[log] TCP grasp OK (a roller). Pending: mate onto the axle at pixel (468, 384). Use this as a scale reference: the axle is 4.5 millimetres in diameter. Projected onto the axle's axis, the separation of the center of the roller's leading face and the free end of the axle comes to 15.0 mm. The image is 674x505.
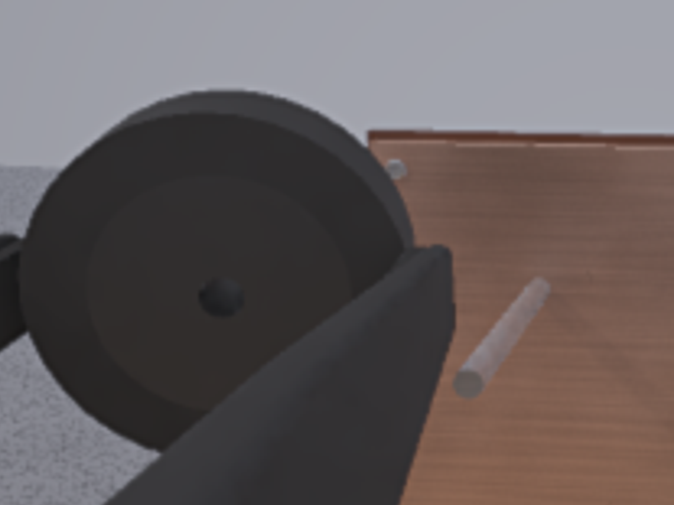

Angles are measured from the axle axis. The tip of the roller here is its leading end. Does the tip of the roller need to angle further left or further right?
Further right
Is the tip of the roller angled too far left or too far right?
Too far left
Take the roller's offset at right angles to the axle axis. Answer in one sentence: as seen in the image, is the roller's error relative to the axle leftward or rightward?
Its error is leftward.
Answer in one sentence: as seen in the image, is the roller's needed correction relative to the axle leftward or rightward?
Its needed correction is rightward.
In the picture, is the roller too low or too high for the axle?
It's too high in the picture.
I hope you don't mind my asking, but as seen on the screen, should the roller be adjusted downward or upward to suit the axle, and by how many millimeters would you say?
Downward, 20.9 mm
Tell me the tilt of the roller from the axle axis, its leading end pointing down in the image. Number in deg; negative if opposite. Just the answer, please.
-9
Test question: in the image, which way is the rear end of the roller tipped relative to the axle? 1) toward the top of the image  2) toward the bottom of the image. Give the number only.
2
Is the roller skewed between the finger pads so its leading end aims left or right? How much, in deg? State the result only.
13° left
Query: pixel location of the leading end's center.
(242, 258)
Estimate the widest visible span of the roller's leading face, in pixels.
362
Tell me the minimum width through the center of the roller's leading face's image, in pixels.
320
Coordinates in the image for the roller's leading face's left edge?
(60, 269)
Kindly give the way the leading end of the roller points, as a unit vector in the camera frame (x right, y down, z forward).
[-0.14, -0.34, 0.93]
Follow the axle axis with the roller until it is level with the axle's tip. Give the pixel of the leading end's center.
(285, 239)
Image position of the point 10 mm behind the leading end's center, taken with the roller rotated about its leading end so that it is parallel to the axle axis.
(208, 273)
